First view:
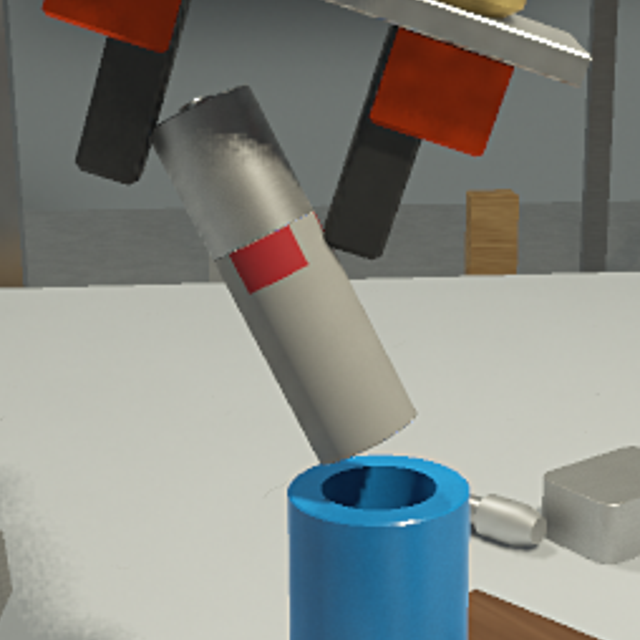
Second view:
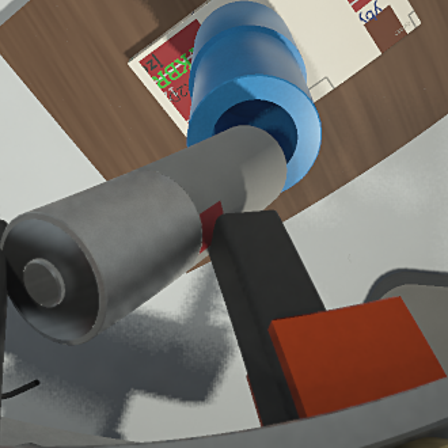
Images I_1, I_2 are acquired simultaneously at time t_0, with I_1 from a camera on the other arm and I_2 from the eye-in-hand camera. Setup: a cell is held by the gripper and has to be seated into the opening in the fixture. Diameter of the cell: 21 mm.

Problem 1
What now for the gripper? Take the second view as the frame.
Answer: Swing the cell's back end 23° right and 16° to the far side, pivoting on its leading end. Shift the cell 2.5 mm right and 1.7 mm to the near side. Then push it straight in.
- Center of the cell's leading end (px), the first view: [369, 439]
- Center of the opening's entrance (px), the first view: [379, 487]
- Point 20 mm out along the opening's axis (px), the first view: [379, 390]
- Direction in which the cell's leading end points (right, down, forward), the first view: [0.44, 0.89, 0.15]
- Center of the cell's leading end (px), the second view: [247, 167]
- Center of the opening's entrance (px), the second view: [254, 140]
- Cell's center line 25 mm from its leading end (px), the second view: [199, 197]
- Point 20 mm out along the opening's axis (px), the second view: [258, 179]
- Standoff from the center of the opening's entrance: 10.9 mm
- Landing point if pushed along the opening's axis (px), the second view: [245, 147]
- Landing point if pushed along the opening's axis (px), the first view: [369, 491]

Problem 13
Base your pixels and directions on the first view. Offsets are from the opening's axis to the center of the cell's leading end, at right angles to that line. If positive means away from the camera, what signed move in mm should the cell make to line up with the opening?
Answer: +2.3 mm
